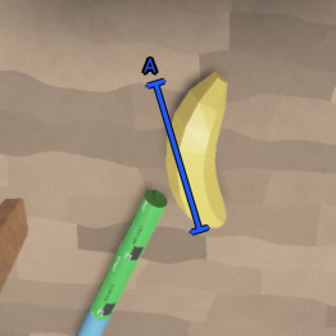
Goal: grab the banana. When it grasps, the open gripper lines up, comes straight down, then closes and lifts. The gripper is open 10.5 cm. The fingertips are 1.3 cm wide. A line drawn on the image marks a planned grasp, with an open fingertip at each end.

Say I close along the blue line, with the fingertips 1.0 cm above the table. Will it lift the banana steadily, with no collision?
No
